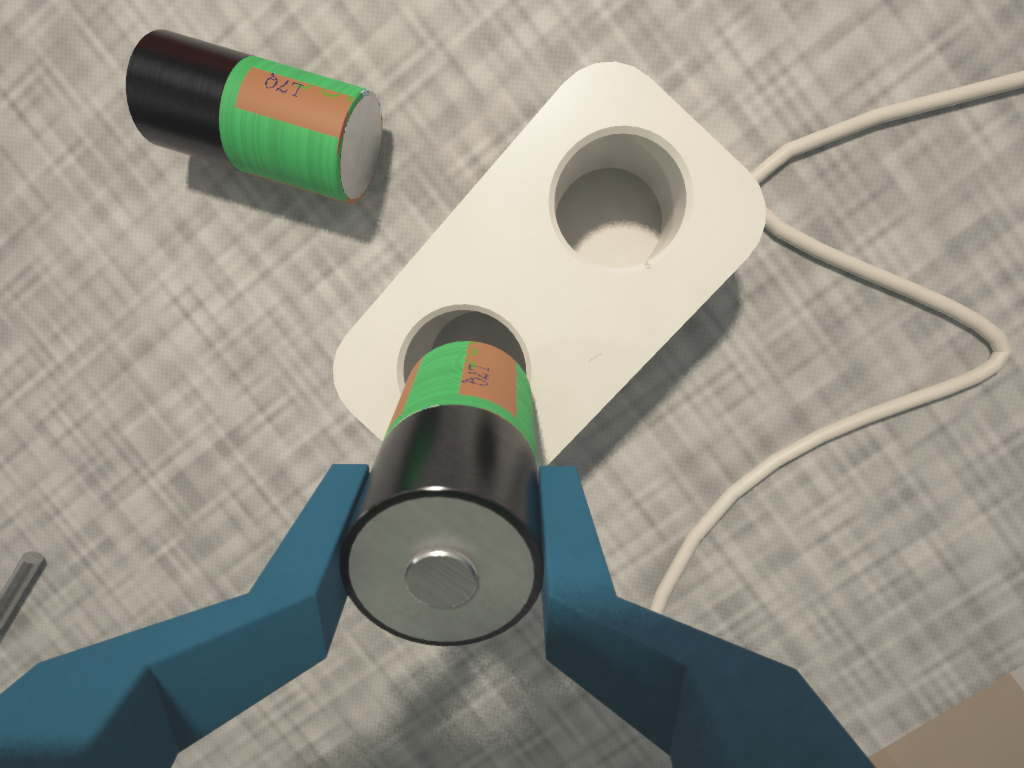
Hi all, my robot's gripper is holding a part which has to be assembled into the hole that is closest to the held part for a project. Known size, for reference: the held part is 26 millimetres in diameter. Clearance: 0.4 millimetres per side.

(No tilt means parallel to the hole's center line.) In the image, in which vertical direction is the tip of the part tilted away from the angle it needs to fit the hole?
Up

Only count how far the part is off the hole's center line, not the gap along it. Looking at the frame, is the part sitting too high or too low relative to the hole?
Too low

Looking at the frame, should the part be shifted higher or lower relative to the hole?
Higher

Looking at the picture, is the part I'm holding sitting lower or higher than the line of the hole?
lower

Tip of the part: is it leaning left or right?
Left.

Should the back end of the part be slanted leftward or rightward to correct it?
It should be slanted leftward.

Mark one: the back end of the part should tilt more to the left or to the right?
left

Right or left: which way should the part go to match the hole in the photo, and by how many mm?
Left, 2 mm
